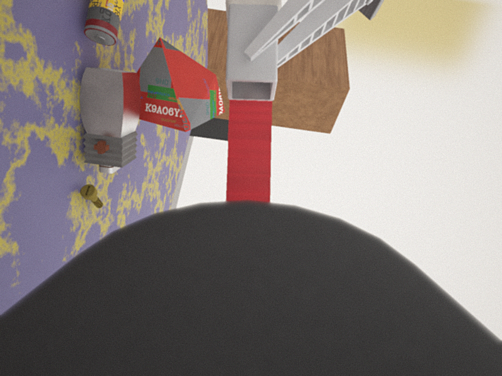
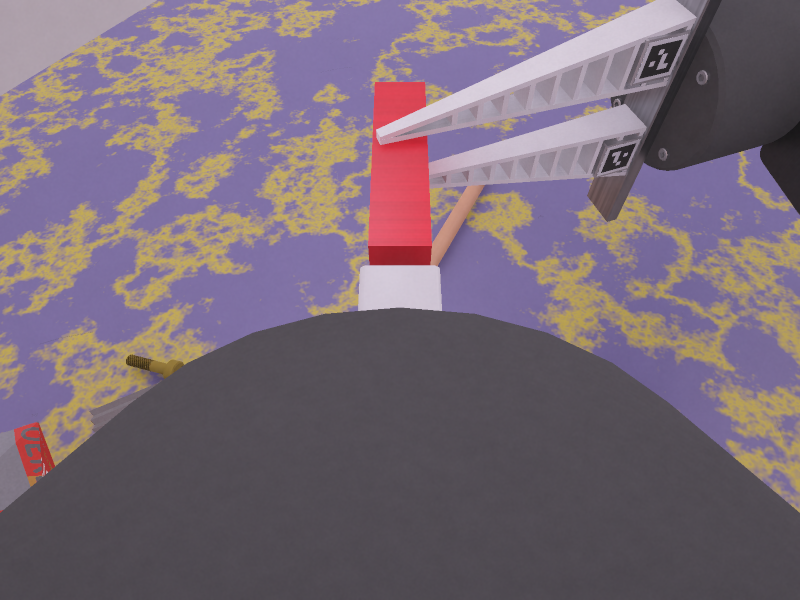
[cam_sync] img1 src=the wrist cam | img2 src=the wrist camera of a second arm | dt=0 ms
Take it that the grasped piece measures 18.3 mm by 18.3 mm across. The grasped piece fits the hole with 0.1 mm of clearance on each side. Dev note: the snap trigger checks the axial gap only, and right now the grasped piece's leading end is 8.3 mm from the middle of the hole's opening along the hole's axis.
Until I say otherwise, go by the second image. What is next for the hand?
It's lined up and straight, so guide it straight in.
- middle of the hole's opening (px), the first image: (251, 91)
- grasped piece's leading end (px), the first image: (250, 108)
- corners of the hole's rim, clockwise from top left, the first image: (229, 81), (272, 82), (270, 99), (231, 98)
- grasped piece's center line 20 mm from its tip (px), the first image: (249, 151)
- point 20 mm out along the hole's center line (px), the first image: (249, 133)
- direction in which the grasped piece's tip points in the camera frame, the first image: [0.03, -0.99, 0.15]
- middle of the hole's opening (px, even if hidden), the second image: (399, 287)
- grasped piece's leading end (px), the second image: (400, 265)
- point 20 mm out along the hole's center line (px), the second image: (399, 235)
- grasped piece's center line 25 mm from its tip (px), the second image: (400, 204)
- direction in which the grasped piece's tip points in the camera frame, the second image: [0.00, 0.83, -0.56]
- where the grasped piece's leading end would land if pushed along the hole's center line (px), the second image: (400, 287)
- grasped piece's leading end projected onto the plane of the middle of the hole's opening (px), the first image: (251, 91)
